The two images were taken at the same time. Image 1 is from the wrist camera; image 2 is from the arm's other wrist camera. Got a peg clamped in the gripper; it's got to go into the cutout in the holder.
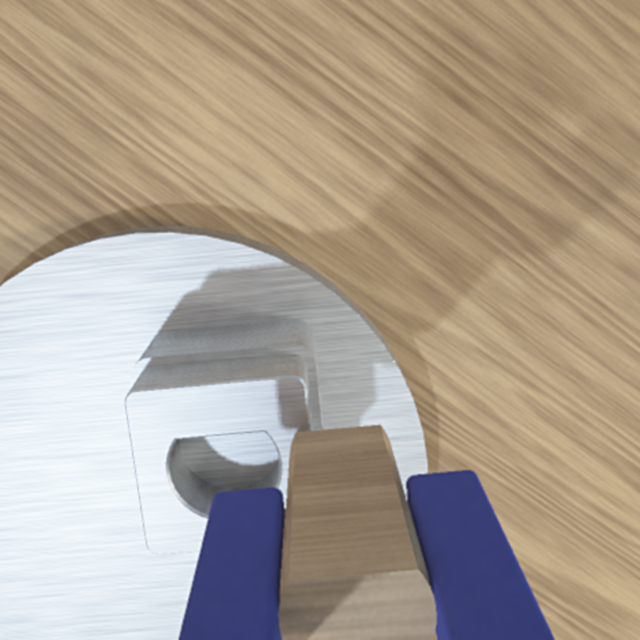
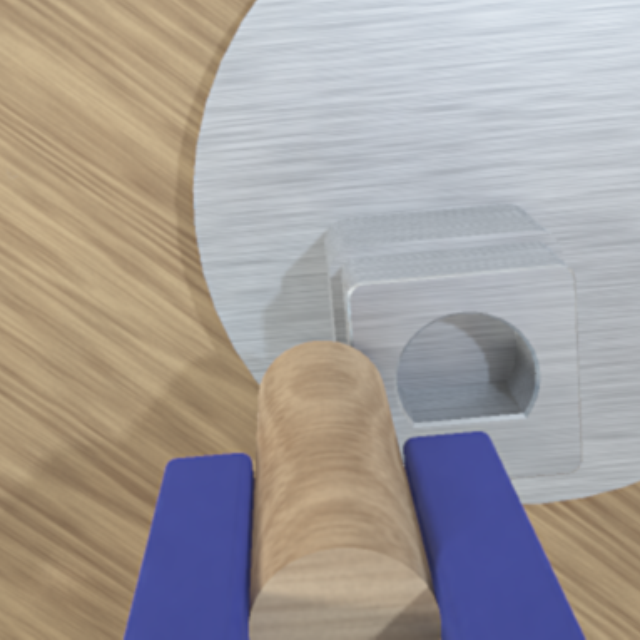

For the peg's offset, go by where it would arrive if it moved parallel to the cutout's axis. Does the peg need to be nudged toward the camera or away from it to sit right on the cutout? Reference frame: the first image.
Away from it
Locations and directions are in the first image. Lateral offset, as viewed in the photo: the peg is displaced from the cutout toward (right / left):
Right
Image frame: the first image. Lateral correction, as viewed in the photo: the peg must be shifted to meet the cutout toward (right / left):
Left
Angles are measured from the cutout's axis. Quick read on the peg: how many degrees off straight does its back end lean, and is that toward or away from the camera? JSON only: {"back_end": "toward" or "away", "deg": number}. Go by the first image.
{"back_end": "toward", "deg": 3}
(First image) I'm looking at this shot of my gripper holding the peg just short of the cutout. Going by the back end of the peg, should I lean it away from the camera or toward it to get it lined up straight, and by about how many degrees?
Away from the camera, 3°
